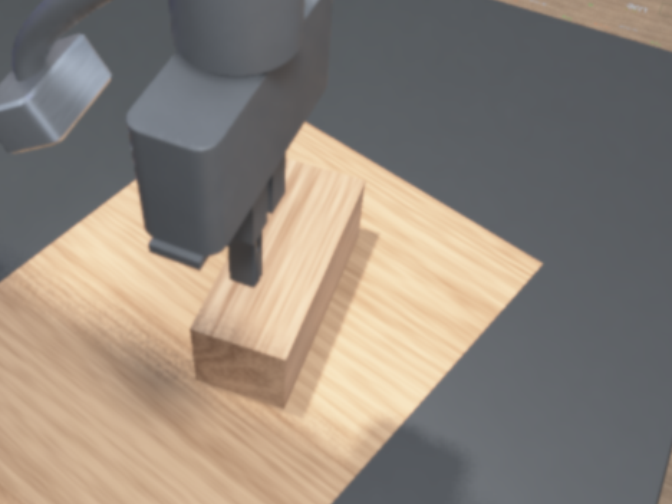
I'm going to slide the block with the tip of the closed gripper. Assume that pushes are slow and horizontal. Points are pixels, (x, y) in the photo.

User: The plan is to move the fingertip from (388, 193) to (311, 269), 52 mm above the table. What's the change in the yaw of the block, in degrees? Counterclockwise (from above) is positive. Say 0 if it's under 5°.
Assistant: 0
